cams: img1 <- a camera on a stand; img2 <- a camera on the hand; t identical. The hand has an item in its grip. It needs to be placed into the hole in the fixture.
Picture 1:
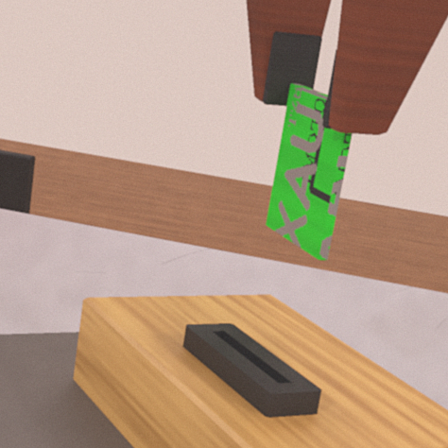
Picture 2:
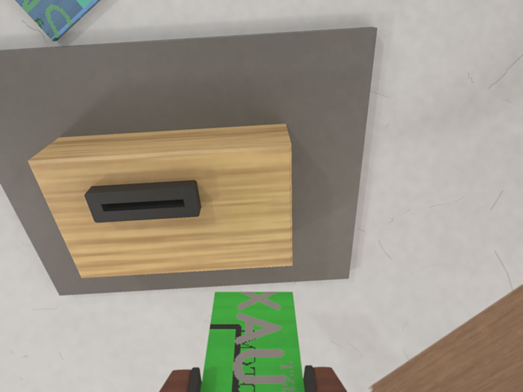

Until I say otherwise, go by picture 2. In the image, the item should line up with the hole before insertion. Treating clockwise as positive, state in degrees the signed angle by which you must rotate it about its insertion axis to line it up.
-3.8°
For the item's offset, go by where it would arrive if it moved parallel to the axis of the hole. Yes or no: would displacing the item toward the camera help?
Yes
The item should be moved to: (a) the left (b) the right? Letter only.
a
